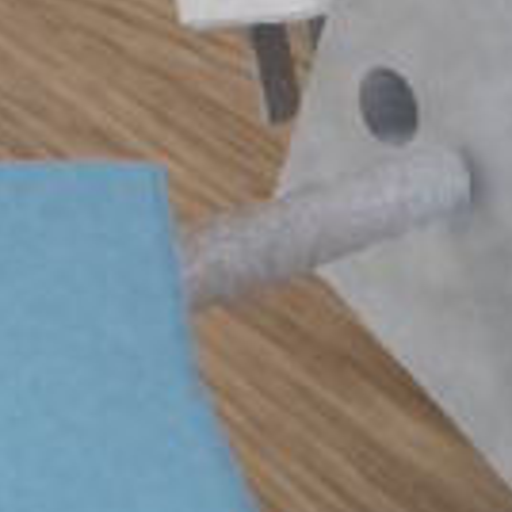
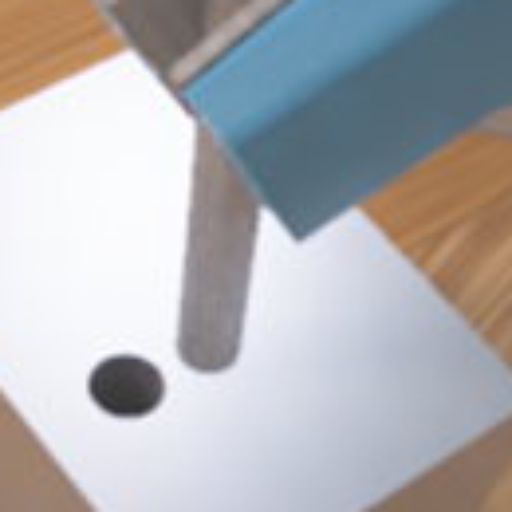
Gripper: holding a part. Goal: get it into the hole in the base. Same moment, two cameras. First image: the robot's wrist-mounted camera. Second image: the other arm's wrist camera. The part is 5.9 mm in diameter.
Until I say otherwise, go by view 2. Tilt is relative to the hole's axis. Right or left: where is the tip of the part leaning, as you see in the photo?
right
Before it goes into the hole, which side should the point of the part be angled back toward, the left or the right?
It should be angled back toward the left.
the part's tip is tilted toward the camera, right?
no
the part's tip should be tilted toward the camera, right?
yes
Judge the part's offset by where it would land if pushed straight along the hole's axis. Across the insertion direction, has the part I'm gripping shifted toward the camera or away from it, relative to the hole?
It has shifted away from the camera.
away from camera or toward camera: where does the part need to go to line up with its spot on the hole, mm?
toward camera, 4.9 mm
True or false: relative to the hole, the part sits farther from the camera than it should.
True
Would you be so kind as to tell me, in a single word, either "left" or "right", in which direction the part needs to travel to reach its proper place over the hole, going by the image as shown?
left
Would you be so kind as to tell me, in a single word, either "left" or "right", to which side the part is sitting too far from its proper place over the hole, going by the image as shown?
right
